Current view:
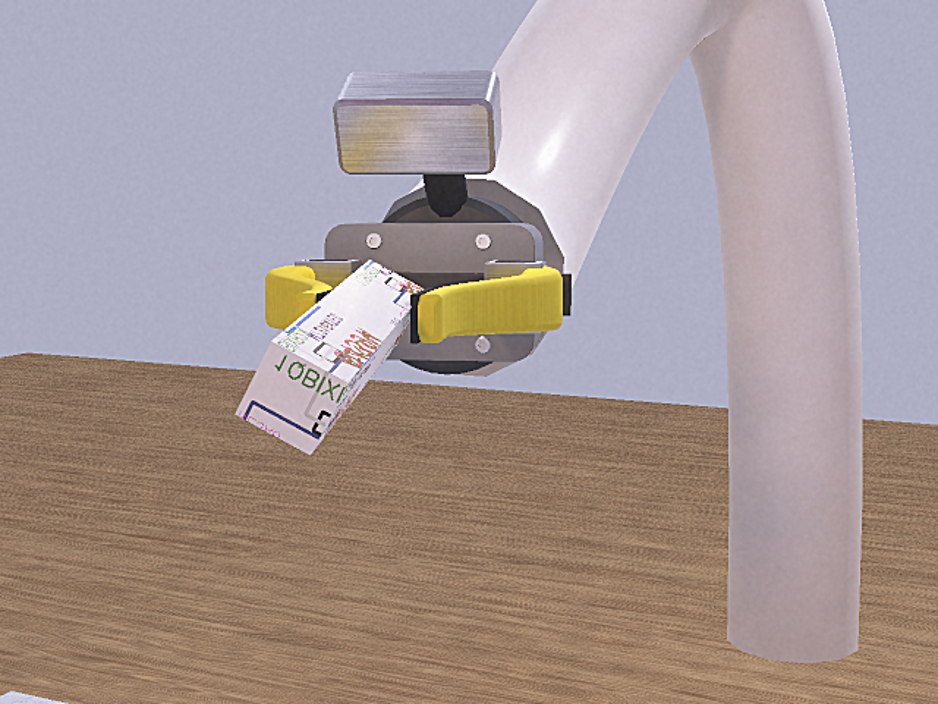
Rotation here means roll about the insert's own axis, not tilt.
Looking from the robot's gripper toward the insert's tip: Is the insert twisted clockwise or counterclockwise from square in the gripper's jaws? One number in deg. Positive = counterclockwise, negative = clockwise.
28

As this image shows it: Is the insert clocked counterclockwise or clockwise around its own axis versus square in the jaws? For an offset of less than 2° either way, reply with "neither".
Clockwise

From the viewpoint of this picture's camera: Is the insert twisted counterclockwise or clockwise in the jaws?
Clockwise

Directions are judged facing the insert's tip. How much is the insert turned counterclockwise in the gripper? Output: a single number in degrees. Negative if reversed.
-28
